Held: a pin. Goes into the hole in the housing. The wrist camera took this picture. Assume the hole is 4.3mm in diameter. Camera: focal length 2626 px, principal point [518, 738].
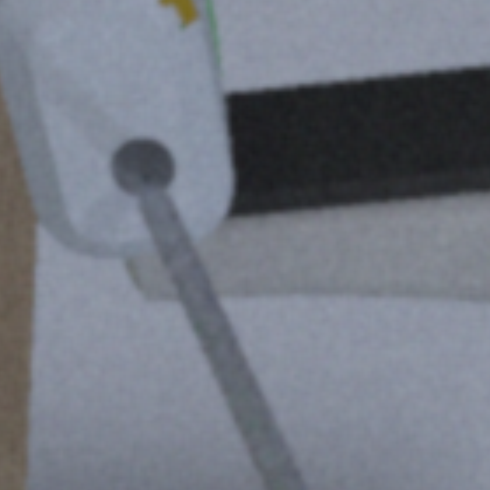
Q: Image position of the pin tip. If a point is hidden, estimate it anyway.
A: [142, 174]
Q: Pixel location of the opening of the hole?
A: [143, 167]
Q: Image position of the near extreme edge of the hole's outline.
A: [141, 137]
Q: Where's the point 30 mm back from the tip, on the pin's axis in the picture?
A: [264, 440]
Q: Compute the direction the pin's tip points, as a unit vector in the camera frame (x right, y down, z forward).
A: [-0.34, -0.67, 0.66]
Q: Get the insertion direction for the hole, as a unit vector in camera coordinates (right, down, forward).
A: [-0.13, -0.60, 0.79]
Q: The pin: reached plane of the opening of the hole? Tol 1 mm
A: Yes
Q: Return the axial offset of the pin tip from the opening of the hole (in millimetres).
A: 0.2 mm
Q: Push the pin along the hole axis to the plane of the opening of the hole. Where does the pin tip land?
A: [142, 173]
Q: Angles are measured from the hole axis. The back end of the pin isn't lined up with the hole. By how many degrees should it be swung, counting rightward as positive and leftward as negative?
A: -12.6°
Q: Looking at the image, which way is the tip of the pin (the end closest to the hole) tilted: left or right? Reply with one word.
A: left
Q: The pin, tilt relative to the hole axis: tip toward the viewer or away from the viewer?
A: Toward
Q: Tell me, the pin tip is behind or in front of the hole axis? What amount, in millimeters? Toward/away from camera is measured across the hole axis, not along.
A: Behind, 0.4 mm
